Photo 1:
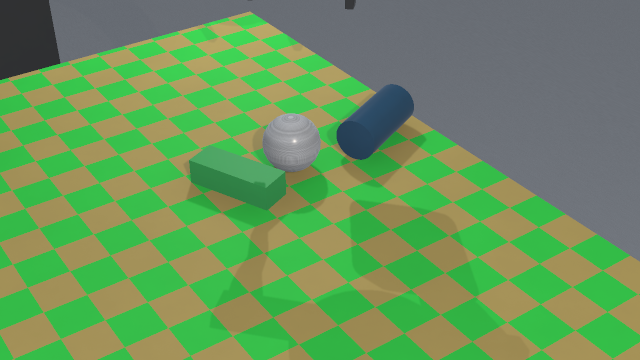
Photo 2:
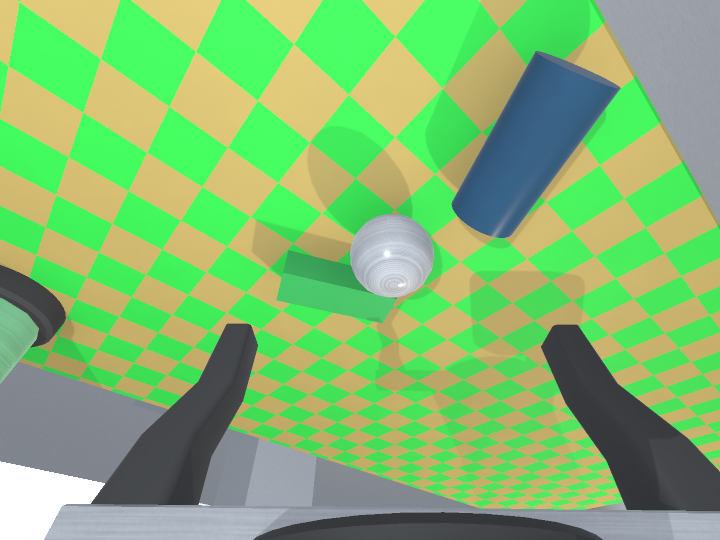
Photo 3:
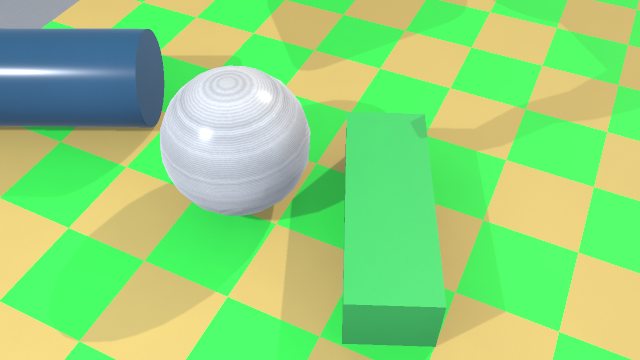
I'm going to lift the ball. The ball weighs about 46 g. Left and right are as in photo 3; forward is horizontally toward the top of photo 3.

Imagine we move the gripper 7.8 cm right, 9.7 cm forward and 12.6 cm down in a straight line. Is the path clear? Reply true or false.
false
